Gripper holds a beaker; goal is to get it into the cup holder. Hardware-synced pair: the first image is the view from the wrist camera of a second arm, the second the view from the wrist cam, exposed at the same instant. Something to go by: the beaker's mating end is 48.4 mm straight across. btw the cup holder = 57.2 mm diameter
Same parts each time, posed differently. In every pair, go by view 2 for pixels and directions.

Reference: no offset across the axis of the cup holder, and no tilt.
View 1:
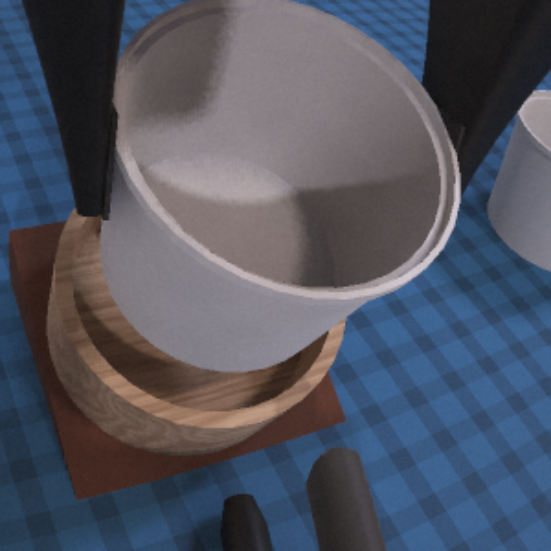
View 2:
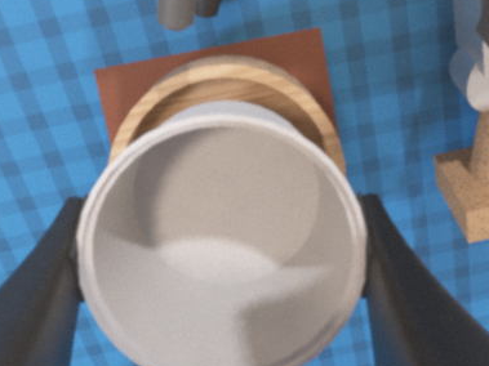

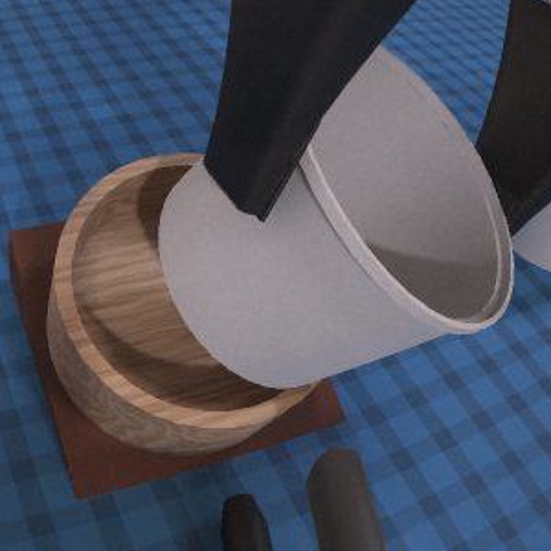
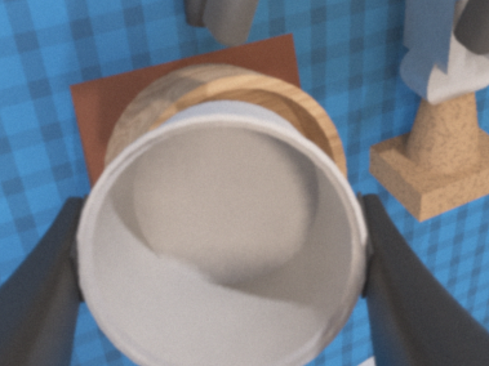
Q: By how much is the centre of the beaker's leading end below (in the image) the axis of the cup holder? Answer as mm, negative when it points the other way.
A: -3.1
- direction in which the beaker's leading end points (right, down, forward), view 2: [-0.03, -0.18, 0.98]

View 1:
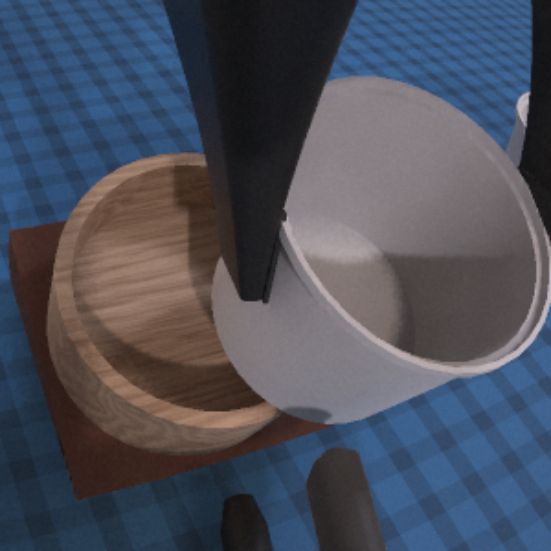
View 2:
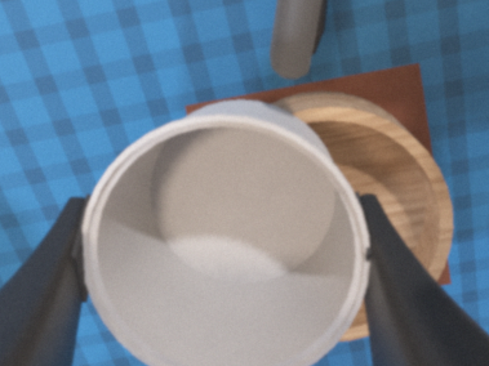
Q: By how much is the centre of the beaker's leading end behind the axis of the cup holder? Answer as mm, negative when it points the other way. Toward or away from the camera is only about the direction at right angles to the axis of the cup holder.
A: -12.0
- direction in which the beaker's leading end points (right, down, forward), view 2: [0.06, -0.19, 0.98]

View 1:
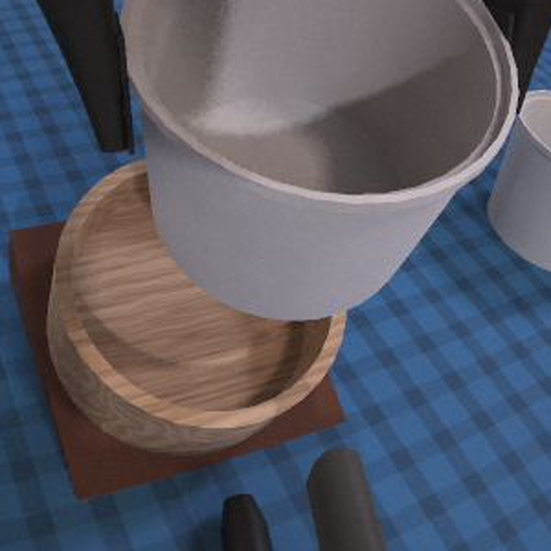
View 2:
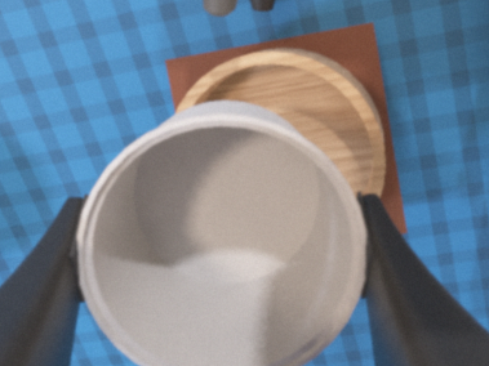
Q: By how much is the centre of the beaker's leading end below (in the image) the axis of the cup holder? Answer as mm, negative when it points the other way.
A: 2.9
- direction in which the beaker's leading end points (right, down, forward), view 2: [-0.03, -0.18, 0.98]

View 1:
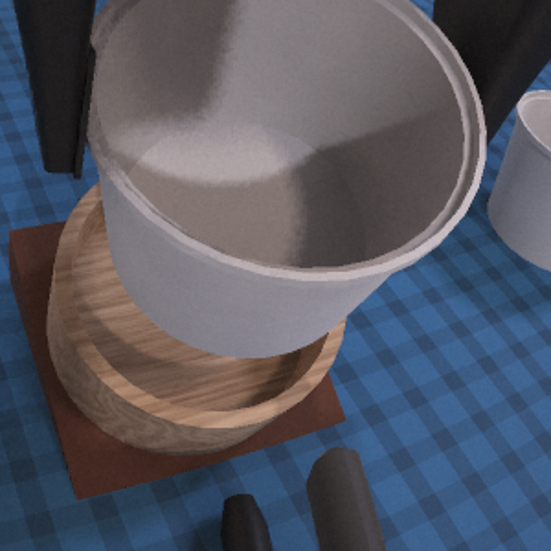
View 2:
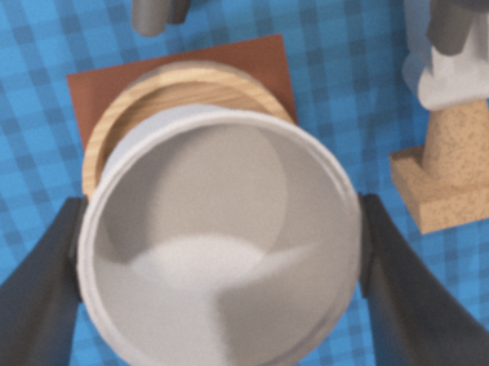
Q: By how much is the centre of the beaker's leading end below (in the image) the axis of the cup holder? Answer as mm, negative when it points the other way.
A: -1.1
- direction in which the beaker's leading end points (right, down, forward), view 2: [-0.24, -0.14, 0.96]
